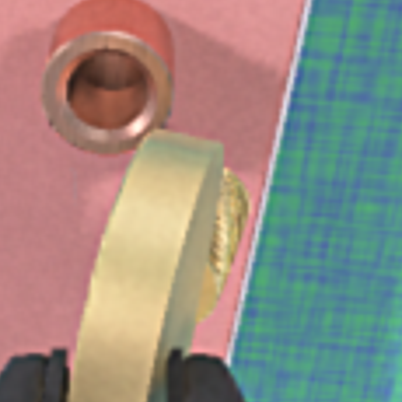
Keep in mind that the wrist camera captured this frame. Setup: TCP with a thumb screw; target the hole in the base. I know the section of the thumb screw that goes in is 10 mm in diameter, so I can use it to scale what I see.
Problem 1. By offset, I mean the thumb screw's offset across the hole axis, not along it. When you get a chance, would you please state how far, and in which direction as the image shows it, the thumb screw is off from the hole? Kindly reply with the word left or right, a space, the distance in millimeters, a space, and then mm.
right 12.9 mm
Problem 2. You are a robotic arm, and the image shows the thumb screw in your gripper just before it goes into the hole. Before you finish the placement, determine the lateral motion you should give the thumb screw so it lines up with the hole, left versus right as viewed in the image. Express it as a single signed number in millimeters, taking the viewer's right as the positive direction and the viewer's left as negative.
-12.9 mm
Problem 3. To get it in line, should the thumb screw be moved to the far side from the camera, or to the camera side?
To the camera side, 4.4 mm.
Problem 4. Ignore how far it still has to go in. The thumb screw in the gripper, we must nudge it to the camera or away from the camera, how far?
To the camera, 4.4 mm.
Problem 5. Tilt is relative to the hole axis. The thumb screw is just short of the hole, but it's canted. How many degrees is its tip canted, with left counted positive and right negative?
-12°
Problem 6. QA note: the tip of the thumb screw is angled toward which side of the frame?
Right
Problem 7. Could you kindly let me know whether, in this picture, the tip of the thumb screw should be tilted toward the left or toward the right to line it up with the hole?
The tip should be tilted toward the left.
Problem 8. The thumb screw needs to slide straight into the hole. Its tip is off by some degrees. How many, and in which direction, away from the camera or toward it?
3 degrees, away from the camera.
